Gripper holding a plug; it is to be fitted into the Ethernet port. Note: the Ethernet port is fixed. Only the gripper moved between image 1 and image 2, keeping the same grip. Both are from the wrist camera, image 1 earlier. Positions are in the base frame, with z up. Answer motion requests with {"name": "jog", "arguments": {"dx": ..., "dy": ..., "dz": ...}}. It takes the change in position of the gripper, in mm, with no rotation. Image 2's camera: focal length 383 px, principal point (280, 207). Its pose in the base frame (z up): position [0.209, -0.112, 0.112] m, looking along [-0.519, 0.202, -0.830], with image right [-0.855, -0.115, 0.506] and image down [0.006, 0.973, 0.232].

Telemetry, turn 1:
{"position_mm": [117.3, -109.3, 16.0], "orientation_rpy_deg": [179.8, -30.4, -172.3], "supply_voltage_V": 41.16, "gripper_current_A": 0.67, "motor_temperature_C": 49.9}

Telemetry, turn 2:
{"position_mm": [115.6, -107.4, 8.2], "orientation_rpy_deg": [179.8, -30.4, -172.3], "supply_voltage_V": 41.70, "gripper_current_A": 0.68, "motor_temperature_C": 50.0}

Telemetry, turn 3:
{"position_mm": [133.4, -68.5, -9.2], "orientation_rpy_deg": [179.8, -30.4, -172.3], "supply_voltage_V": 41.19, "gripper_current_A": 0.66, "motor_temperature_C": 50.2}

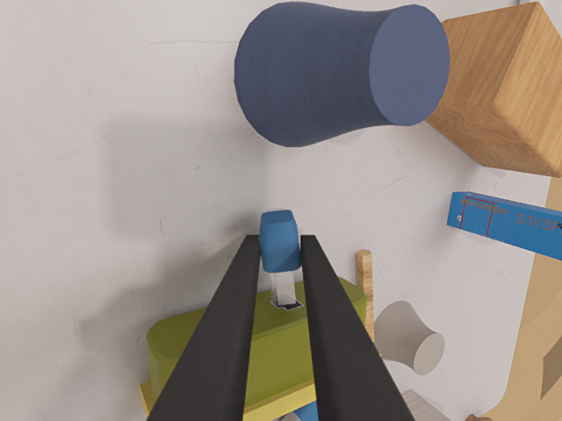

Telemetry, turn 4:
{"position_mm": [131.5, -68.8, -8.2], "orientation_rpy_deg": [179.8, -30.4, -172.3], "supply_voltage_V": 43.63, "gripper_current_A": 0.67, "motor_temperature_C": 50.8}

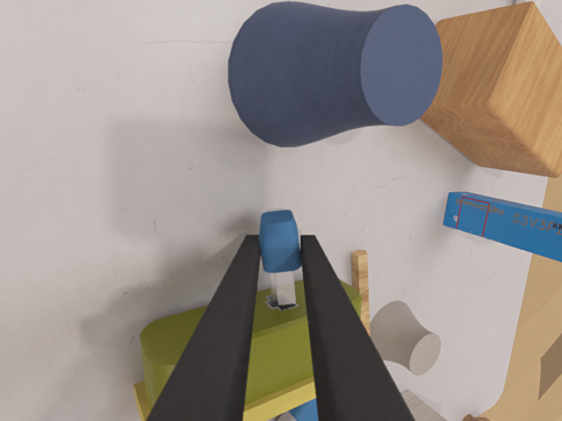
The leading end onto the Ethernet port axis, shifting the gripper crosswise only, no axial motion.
{"name": "jog", "arguments": {"dx": 0.0, "dy": 0.0, "dz": -4.1}}
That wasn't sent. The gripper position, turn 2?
[115.6, -107.4, 8.2]
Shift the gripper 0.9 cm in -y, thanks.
{"name": "jog", "arguments": {"dx": 0.0, "dy": -9.0, "dz": 0.0}}
